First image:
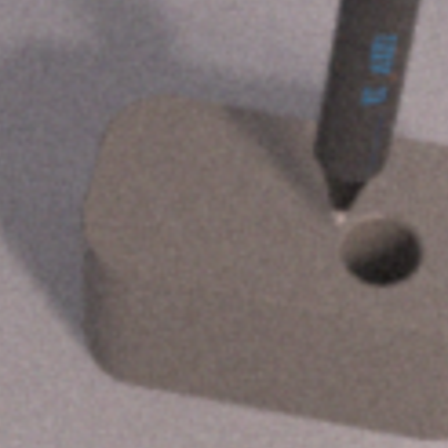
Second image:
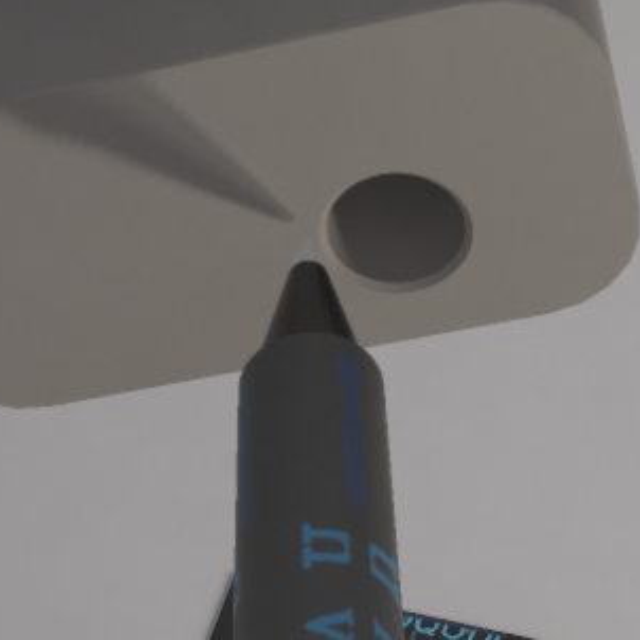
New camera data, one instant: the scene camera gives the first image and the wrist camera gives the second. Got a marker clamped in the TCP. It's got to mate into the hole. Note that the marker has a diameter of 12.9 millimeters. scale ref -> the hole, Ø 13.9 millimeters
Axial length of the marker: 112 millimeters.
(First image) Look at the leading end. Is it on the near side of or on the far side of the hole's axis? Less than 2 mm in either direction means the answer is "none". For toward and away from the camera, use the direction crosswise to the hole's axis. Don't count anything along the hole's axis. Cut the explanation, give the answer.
Far side

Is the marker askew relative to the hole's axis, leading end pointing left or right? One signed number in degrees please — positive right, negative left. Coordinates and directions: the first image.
-3

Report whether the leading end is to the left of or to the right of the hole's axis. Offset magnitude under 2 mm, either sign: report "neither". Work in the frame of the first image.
Left

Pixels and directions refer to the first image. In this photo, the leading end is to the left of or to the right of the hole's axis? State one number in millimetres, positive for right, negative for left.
-8.1

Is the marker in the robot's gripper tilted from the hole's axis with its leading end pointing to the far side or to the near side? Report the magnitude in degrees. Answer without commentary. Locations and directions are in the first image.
Near side, 1°

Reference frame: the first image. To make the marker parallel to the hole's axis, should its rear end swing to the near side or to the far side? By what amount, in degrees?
Near side, 1°
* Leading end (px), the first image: (337, 221)
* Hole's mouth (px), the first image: (380, 249)
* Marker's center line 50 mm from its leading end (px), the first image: (369, 52)
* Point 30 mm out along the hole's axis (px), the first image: (391, 154)
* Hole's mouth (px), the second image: (395, 233)
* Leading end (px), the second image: (307, 242)
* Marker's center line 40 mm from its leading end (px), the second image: (315, 541)
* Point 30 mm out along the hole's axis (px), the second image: (399, 451)
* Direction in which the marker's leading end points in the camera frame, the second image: [-0.02, -0.49, 0.87]
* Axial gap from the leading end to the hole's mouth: 2.2 mm
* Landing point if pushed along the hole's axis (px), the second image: (307, 228)
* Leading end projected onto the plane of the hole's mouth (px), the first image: (336, 228)

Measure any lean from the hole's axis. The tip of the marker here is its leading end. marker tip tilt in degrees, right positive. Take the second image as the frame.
-3

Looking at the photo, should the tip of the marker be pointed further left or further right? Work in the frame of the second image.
It should be pointed further right.
